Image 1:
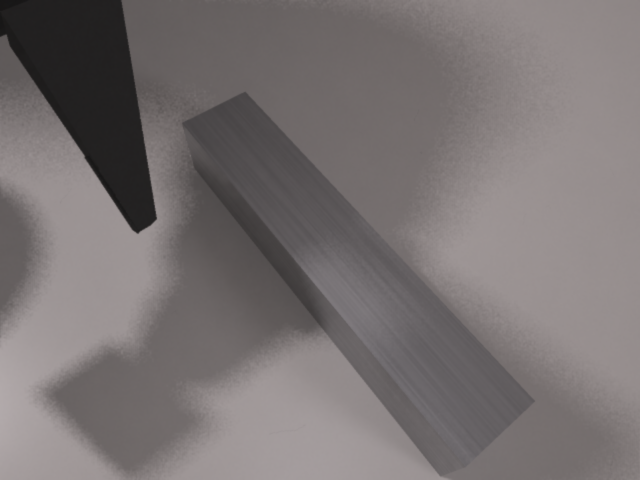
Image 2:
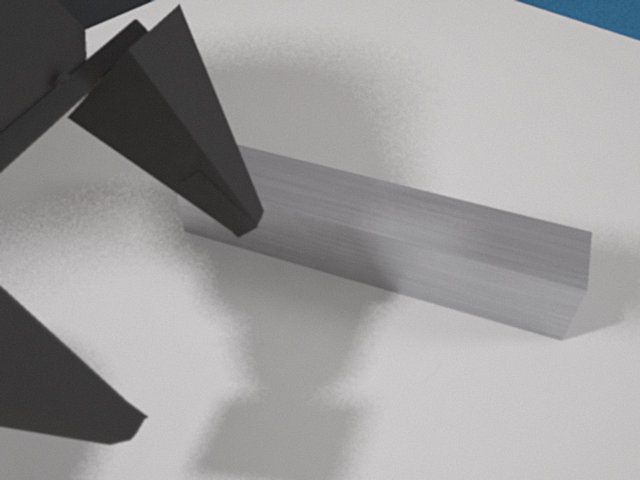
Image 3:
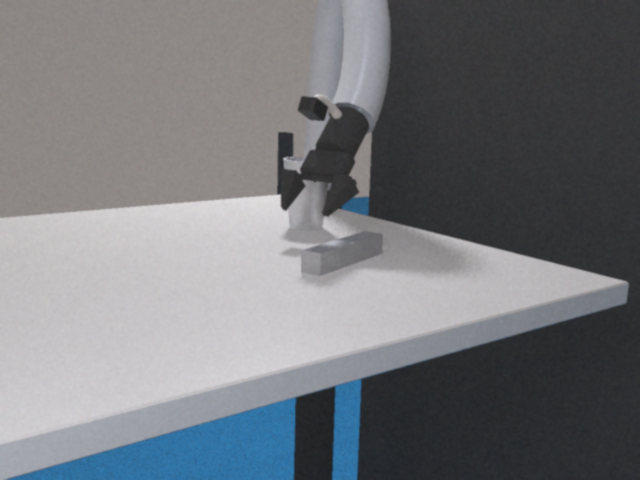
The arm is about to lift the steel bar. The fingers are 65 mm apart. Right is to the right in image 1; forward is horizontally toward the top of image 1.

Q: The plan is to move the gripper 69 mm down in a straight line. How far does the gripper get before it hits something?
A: About 54 mm
